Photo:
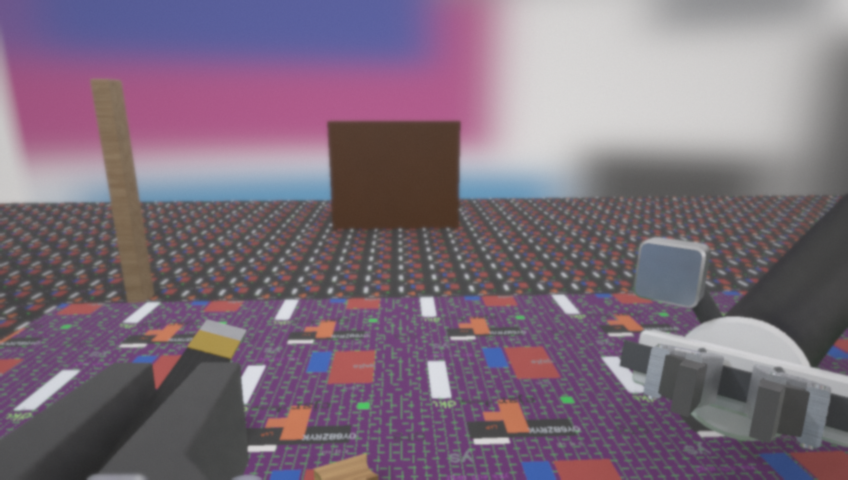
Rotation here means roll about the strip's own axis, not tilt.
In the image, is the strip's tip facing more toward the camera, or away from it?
away
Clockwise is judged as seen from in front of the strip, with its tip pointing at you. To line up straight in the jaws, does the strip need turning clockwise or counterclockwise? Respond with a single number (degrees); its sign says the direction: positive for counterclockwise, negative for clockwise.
-19
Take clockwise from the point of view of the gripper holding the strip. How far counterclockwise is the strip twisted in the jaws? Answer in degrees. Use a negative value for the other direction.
-19
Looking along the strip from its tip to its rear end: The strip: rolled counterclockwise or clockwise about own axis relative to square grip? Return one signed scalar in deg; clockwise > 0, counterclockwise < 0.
-19
